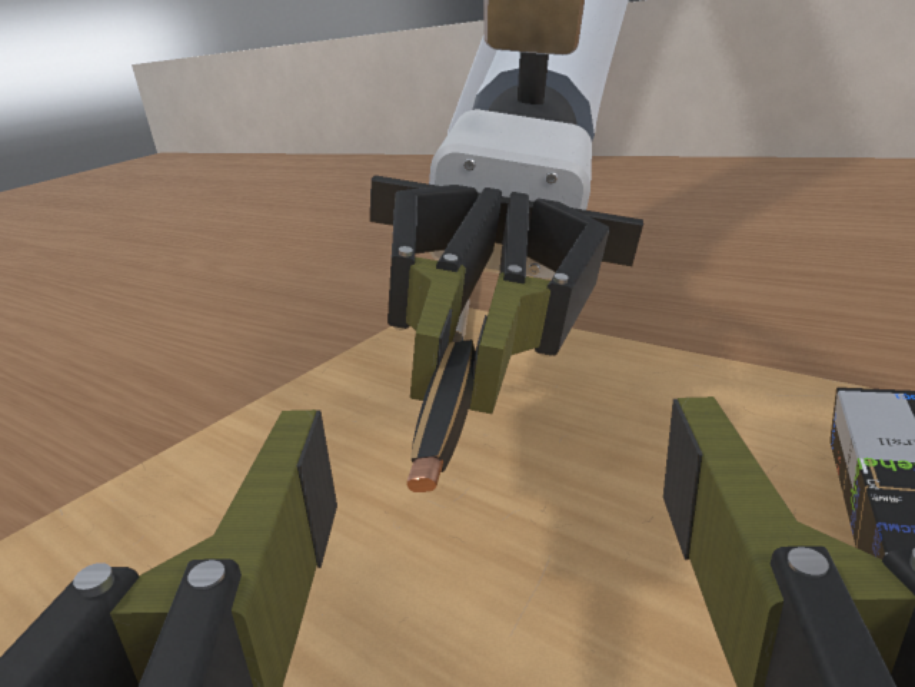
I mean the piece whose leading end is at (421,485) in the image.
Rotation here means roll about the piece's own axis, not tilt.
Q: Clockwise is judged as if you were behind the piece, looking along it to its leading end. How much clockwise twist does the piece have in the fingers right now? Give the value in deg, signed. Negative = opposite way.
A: 22
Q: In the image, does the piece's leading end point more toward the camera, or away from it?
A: toward
